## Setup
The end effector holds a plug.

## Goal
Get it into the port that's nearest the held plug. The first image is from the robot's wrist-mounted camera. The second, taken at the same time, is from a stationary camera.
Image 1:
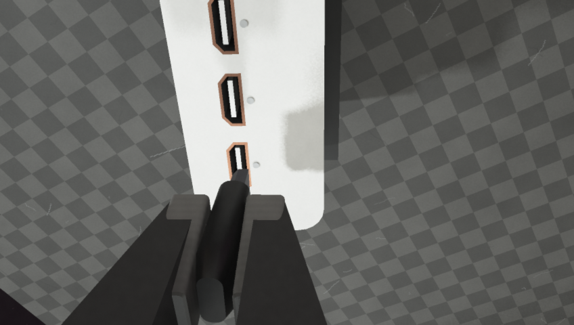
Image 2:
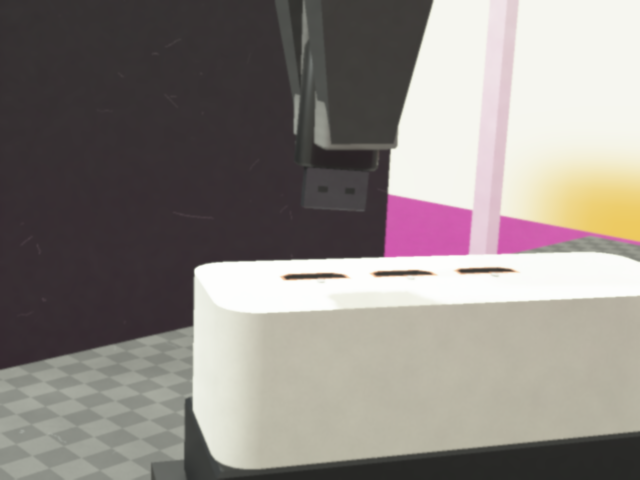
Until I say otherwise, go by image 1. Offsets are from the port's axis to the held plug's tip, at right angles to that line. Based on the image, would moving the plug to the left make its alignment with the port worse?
No
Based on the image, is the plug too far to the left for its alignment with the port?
No
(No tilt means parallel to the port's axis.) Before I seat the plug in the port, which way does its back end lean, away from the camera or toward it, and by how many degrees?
Toward the camera, by 3 degrees.
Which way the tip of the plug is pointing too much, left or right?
It points too much to the right.
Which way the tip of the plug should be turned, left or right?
It should be turned to the left.
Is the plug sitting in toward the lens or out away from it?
in
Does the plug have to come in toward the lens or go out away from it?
out
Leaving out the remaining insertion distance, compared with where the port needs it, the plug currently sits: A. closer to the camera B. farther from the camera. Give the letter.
A
